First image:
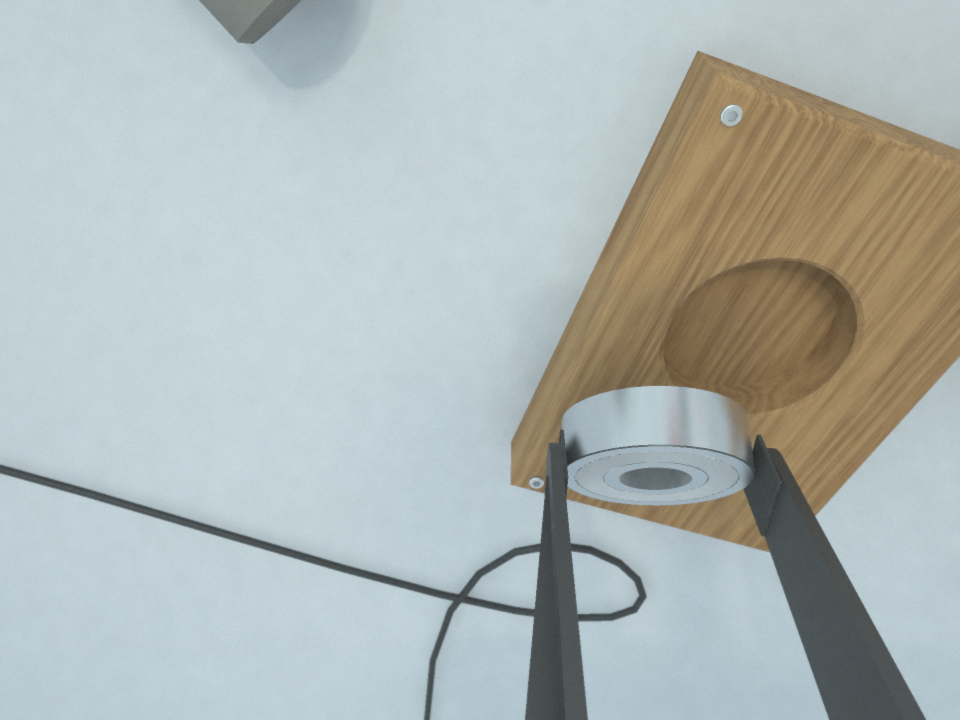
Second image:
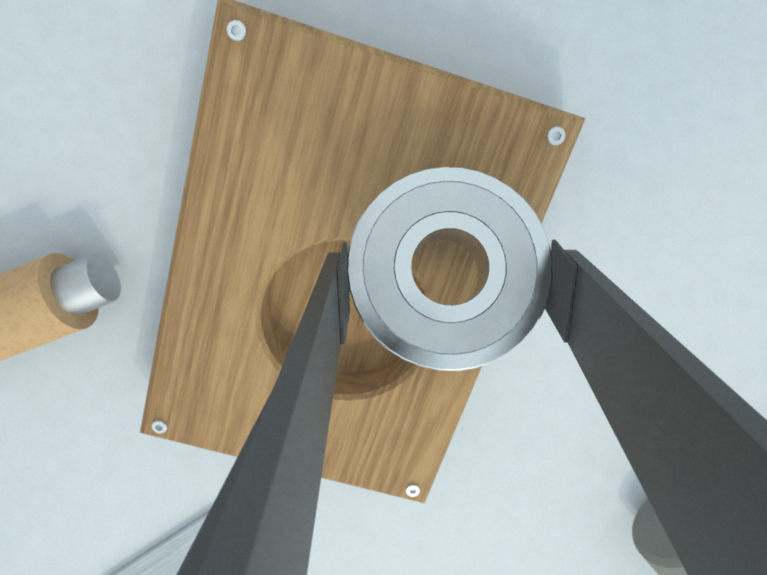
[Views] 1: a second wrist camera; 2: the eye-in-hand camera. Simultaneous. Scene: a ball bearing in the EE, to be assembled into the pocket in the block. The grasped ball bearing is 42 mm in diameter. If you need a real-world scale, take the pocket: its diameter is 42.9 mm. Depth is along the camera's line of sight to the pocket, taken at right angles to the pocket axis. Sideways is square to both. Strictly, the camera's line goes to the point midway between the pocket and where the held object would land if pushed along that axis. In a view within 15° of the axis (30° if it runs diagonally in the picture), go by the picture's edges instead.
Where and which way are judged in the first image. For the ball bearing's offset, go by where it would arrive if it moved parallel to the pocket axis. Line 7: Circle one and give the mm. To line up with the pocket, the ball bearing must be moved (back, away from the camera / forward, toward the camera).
Forward, toward the camera, 5.0 mm
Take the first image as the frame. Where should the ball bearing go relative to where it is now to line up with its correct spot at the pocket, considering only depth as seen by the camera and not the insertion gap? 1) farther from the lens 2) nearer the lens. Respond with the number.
2
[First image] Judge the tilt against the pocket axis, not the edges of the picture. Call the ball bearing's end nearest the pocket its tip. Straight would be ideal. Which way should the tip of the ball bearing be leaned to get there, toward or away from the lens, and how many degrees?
Away from the lens, 24.1°
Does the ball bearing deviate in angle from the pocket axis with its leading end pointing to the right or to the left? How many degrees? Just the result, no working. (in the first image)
right, 12.2°
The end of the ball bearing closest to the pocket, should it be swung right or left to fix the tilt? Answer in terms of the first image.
It should be swung left.
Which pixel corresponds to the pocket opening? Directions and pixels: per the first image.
[759, 346]
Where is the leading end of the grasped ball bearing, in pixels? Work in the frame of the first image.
[652, 424]
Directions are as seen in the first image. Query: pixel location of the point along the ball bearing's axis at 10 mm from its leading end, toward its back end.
[654, 465]
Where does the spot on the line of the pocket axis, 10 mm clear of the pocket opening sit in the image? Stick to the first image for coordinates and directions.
[772, 372]
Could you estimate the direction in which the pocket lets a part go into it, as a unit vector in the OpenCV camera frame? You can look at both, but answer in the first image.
[0.04, -0.59, 0.81]
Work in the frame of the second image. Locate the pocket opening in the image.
[345, 323]
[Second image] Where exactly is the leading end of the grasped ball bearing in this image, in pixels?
[442, 274]
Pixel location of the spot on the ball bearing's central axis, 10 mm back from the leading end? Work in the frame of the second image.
[448, 268]
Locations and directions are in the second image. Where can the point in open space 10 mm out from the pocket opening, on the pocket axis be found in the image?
[342, 341]
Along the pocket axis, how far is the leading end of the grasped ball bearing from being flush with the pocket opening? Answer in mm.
9.6 mm
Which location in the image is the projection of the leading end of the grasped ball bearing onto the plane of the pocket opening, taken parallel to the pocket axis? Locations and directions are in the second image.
[439, 261]
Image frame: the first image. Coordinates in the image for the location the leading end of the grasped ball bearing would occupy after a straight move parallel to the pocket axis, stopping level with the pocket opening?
[646, 398]
